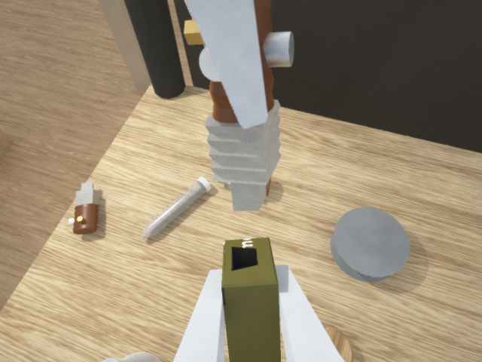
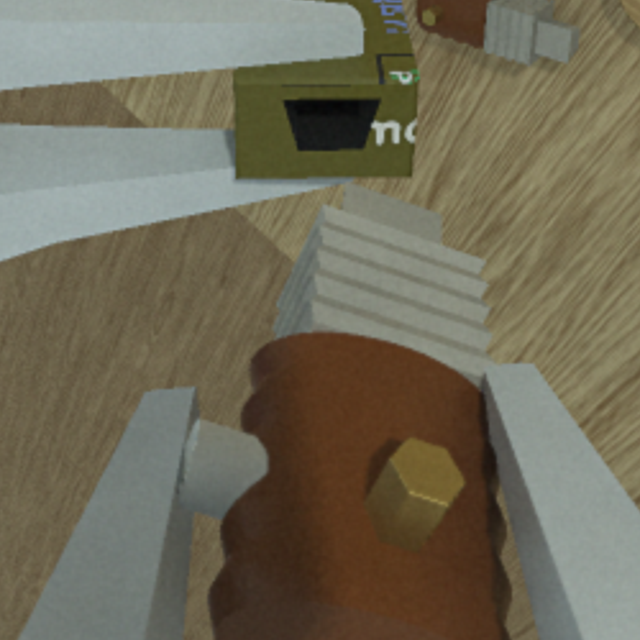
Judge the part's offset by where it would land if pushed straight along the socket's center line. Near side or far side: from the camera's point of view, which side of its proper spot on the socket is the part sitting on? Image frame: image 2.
Far side

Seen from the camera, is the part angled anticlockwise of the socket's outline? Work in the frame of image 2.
No

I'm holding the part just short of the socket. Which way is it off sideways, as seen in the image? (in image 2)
Right.

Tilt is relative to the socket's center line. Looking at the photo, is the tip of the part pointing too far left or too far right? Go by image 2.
It's pointing too far right.

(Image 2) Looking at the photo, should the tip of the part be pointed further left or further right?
It should be pointed further left.
